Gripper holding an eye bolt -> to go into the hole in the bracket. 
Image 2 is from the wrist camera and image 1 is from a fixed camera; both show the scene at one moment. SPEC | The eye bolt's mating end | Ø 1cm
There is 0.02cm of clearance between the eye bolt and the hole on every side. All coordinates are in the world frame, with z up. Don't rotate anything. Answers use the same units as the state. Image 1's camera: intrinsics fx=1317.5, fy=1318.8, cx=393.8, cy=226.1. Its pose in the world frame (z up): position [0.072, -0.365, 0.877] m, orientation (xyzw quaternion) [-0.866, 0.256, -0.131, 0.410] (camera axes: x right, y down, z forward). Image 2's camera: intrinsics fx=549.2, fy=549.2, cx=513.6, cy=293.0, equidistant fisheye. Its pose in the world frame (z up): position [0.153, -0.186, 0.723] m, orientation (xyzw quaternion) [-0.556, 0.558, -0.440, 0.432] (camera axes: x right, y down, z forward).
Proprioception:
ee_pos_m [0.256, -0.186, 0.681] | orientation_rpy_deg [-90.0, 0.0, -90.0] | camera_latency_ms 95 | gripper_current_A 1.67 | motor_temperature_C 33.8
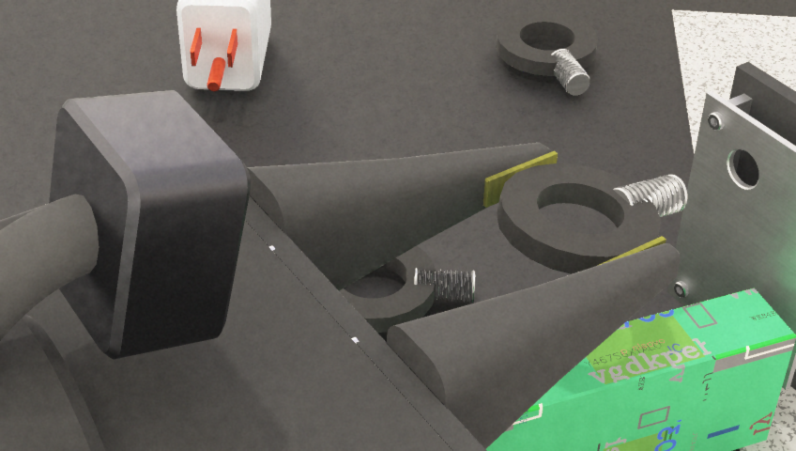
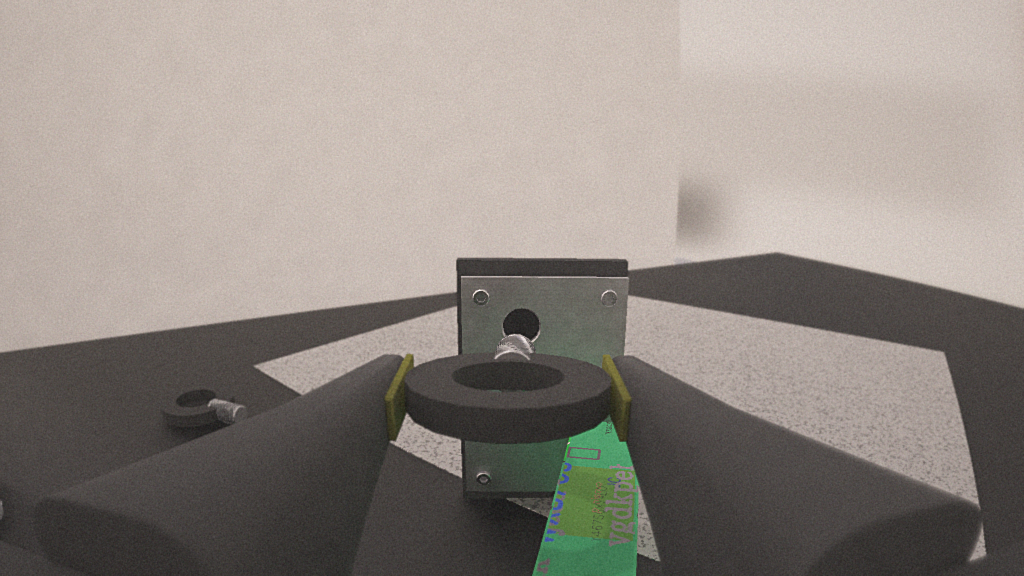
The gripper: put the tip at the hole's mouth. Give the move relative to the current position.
[0.022, -0.002, 0.000]
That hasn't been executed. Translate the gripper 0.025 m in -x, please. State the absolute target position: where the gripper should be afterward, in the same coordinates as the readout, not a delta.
[0.231, -0.186, 0.681]
